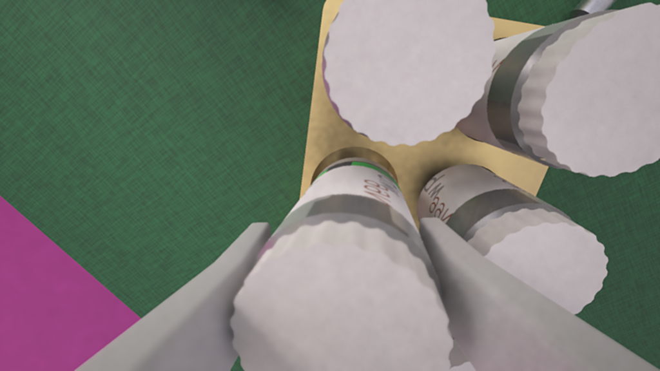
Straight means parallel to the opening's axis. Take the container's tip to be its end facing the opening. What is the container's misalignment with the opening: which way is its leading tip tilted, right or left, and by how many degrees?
Right, 5 degrees
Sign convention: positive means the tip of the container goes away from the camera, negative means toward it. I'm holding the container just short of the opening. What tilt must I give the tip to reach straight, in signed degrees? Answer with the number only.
-6
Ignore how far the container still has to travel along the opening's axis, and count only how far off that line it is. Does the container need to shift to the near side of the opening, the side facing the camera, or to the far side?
near
